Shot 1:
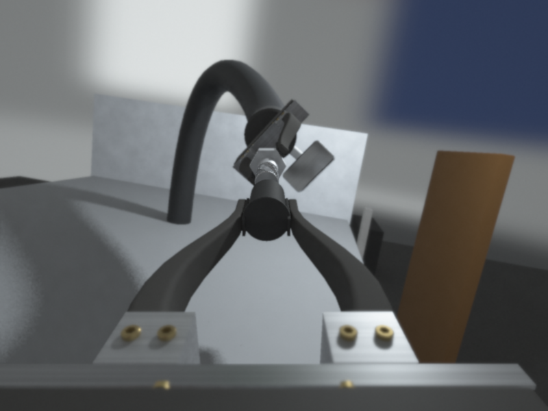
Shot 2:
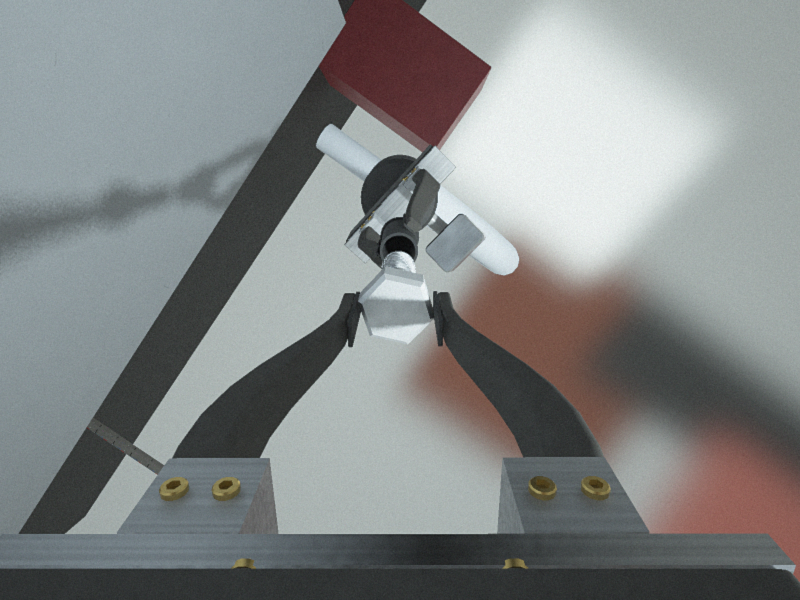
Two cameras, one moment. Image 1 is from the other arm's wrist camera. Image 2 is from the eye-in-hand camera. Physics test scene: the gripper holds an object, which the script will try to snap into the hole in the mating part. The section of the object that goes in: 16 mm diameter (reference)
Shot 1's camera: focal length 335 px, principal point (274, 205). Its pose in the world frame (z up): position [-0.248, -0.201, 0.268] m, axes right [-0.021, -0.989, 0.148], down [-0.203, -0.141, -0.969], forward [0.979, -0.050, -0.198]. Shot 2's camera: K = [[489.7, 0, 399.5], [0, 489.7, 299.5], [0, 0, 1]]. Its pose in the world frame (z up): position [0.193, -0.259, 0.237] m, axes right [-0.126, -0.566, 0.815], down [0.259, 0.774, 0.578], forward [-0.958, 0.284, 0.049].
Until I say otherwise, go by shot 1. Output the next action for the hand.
Move the object 1.1 mm to the right and 0.9 mm further from the camera. Then slide it straight in.
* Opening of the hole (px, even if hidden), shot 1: (267, 195)
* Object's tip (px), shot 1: (266, 183)
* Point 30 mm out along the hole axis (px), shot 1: (268, 181)
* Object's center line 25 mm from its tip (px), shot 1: (267, 173)
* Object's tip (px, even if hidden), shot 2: (398, 266)
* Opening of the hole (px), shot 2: (399, 251)
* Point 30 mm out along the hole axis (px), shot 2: (398, 267)
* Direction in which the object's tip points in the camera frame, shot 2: [0.01, -0.34, 0.94]
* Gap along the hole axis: 23.8 mm
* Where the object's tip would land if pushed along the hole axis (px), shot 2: (399, 254)
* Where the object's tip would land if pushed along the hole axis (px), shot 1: (265, 194)
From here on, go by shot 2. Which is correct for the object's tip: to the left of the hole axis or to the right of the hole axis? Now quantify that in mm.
0.0 mm
